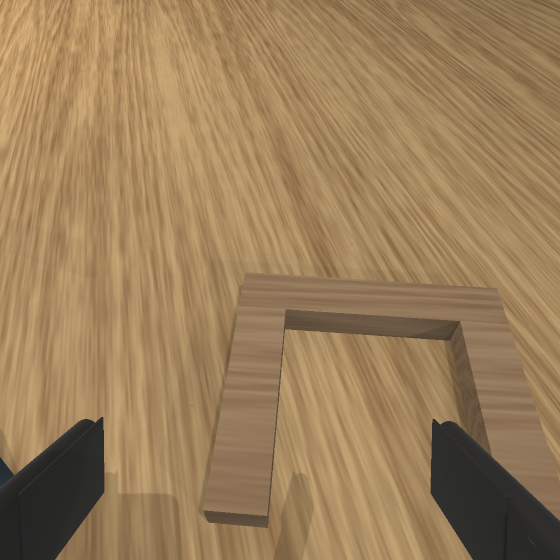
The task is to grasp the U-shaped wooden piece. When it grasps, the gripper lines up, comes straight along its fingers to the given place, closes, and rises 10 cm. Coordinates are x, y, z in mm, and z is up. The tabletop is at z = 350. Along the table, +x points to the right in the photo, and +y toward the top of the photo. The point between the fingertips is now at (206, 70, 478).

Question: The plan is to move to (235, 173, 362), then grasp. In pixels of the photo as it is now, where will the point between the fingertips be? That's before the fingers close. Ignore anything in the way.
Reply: (321, 354)

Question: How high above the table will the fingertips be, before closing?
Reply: 12 mm

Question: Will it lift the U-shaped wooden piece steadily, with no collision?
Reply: No
